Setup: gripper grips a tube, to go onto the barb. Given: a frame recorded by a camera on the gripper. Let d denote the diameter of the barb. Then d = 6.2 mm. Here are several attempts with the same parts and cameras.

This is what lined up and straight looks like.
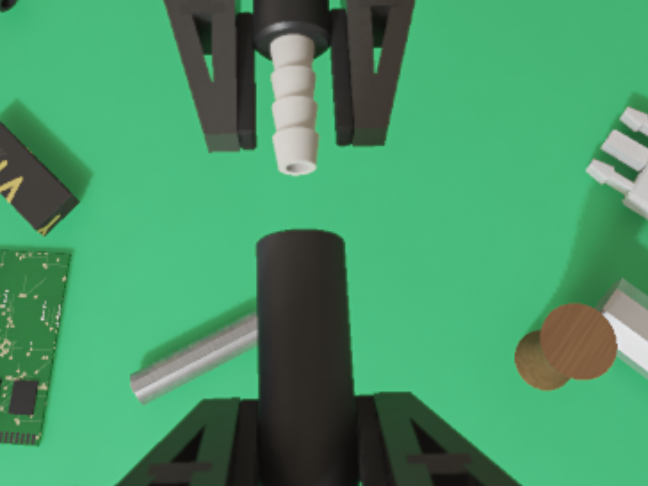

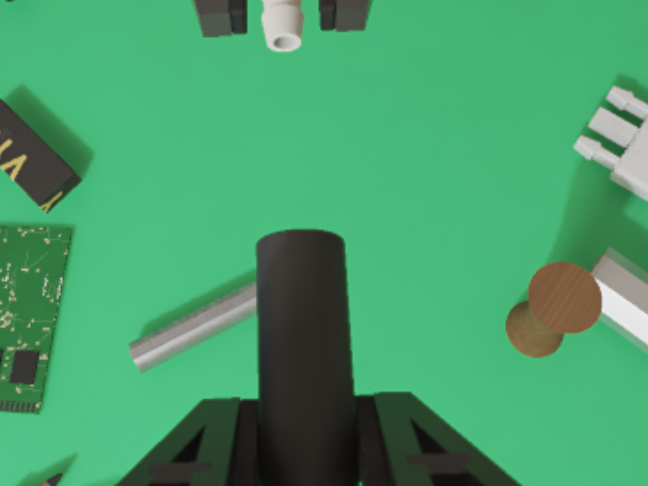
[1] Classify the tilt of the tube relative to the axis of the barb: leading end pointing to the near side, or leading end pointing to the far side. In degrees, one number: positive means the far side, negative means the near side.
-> -2
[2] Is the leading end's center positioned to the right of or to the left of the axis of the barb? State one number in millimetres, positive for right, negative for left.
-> 1
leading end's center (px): [300, 242]
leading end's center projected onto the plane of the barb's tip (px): [292, 42]
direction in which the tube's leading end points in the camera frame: [-0.03, -0.90, 0.44]

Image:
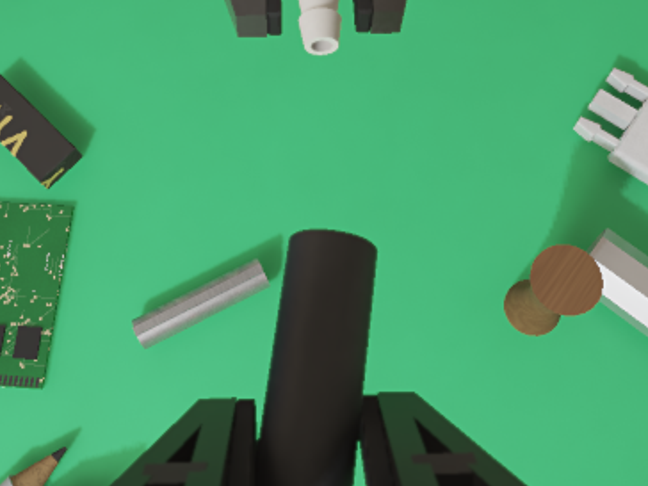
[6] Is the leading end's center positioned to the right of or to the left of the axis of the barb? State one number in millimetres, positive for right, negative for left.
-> 0
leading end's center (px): [333, 243]
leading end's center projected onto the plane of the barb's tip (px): [321, 40]
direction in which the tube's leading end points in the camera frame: [0.15, -0.89, 0.43]

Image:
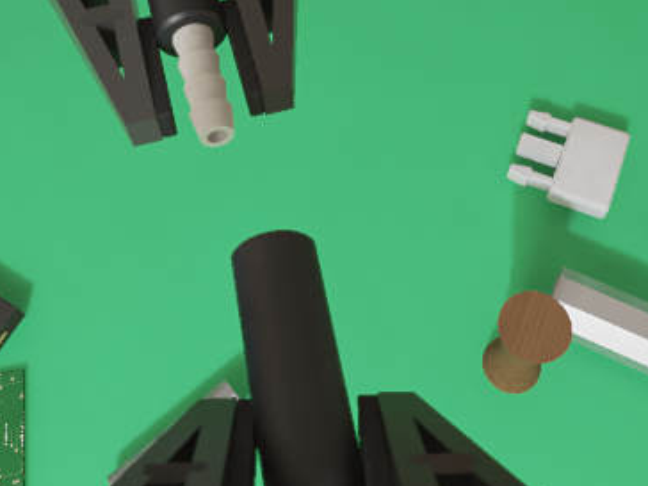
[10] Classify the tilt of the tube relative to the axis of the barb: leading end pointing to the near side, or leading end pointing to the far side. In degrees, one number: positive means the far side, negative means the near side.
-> 4
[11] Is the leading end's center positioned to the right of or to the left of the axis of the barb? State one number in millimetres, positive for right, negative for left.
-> 3
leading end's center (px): [273, 251]
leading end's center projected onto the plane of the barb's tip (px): [242, 136]
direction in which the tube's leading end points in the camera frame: [-0.17, -0.78, 0.61]

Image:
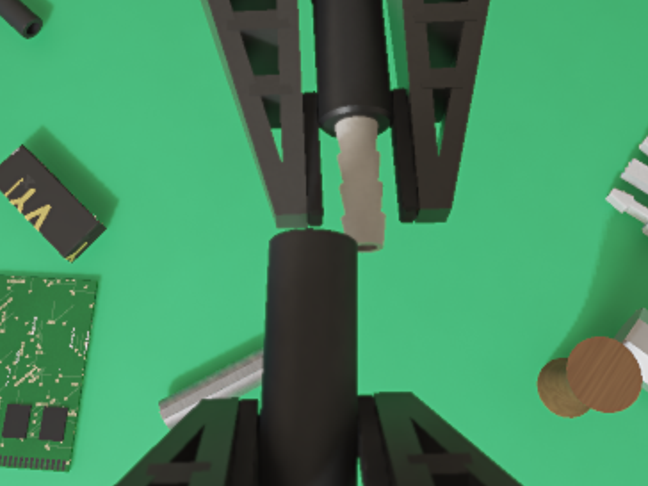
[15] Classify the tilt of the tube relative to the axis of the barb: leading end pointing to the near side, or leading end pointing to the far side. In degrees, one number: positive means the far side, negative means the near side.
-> 1
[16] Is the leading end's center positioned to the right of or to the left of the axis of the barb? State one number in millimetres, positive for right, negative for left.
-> -7
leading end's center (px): [313, 242]
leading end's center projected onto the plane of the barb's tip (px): [312, 227]
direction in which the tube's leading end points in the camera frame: [0.04, -0.89, 0.45]

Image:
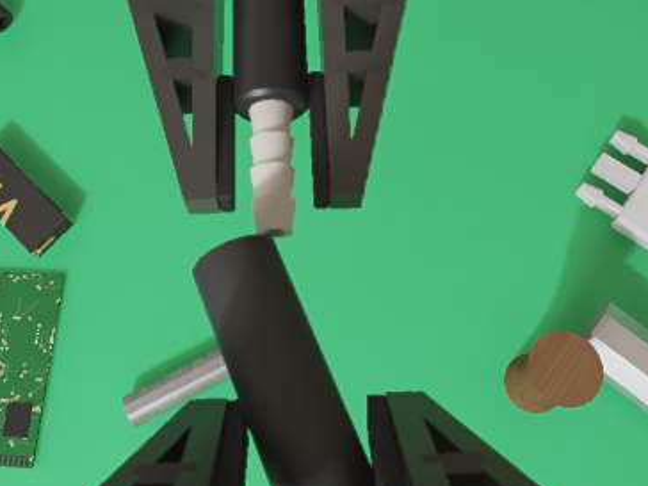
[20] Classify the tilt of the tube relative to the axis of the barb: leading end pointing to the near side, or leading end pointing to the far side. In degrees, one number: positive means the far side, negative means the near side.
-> 6
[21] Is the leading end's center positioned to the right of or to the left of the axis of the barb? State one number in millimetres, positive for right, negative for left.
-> -5
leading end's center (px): [233, 256]
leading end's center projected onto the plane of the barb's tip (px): [233, 223]
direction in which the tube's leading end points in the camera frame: [-0.38, -0.79, 0.49]

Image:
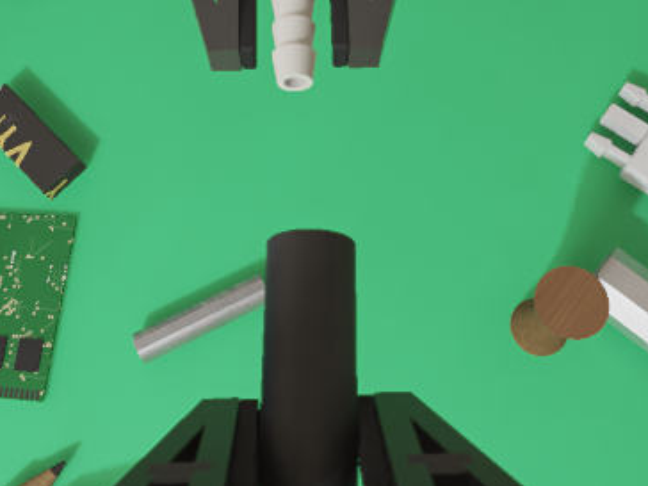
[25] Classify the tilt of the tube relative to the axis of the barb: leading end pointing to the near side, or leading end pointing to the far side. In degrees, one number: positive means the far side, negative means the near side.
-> 0
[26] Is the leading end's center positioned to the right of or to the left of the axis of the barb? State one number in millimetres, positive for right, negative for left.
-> 2
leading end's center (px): [311, 241]
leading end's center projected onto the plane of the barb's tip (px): [306, 80]
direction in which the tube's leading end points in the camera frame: [0.03, -0.90, 0.44]

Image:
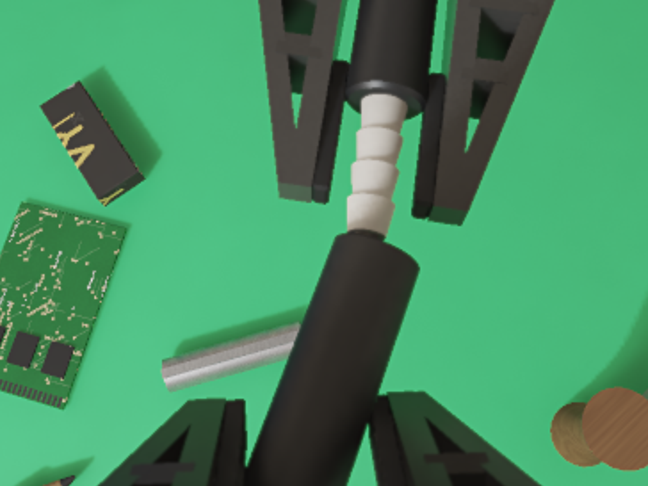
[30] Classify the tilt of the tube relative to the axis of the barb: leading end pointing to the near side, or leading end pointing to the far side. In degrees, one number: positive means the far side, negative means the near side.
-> 0
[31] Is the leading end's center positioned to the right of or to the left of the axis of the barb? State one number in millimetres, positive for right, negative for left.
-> 2
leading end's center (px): [377, 252]
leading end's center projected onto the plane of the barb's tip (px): [379, 236]
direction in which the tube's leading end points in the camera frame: [0.37, -0.85, 0.38]
